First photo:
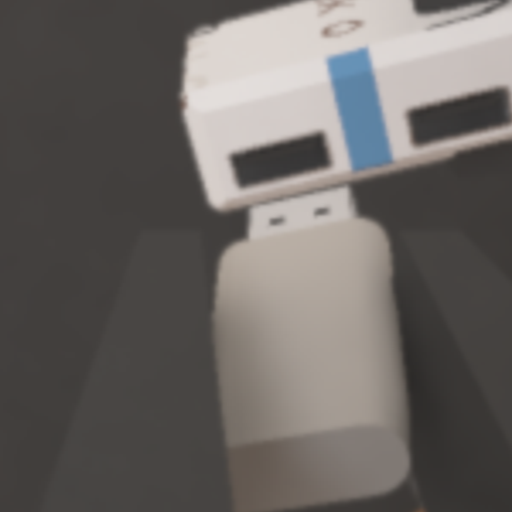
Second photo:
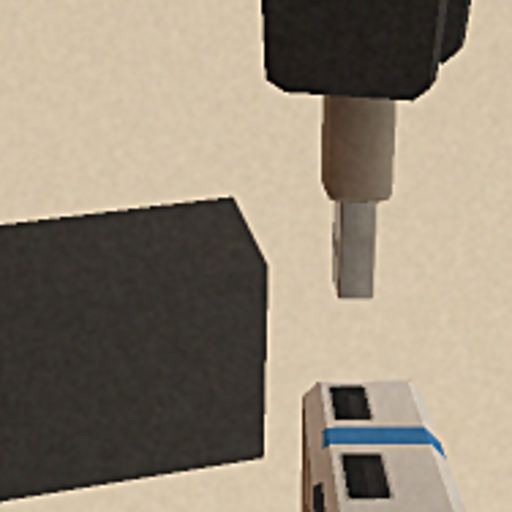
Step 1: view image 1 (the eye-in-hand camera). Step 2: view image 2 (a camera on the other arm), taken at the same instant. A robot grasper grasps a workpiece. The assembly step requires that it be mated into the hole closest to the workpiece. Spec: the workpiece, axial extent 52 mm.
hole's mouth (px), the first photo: [280, 160]
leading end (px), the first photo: [303, 212]
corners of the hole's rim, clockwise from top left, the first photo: [229, 154], [323, 131], [331, 166], [239, 188]
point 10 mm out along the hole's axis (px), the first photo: [283, 190]
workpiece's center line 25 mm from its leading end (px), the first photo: [303, 315]
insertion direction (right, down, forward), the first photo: [0.09, -0.45, 0.89]
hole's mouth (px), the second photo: [349, 402]
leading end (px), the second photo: [351, 288]
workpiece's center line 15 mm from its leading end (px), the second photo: [355, 166]
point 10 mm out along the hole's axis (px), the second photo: [352, 333]
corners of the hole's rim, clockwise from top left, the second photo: [329, 386], [363, 386], [372, 420], [334, 420]
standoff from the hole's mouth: 17 mm
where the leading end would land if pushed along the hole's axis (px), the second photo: [347, 408]
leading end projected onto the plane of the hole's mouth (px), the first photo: [297, 160]
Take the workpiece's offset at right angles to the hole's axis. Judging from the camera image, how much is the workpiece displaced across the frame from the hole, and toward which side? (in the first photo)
2 mm toward the right
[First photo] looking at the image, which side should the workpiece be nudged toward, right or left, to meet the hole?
left
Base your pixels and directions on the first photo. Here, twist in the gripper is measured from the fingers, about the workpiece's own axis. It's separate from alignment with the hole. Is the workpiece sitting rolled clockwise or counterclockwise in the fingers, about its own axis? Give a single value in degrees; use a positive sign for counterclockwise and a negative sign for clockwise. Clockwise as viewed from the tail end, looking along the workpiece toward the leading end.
16
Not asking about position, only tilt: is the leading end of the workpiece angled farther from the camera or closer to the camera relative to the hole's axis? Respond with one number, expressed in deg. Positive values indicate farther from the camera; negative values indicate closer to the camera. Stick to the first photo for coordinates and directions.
-1
